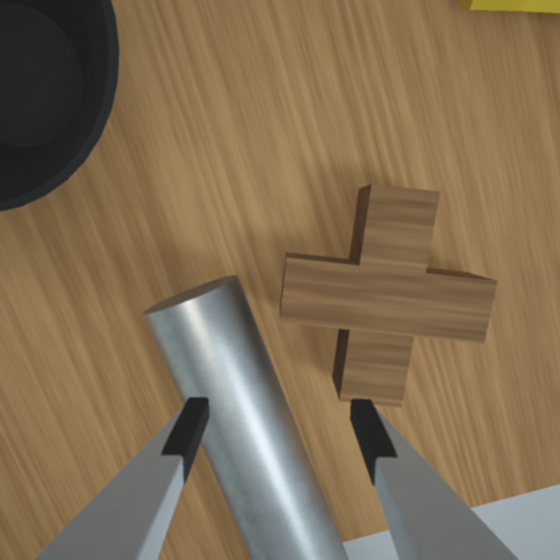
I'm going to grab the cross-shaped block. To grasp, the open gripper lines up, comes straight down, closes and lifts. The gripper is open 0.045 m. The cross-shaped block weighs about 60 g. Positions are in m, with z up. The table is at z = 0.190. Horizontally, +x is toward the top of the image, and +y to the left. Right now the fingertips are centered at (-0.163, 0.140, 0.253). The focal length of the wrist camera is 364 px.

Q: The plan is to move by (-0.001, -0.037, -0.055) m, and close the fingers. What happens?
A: It's held firmly, and lifts cleanly.
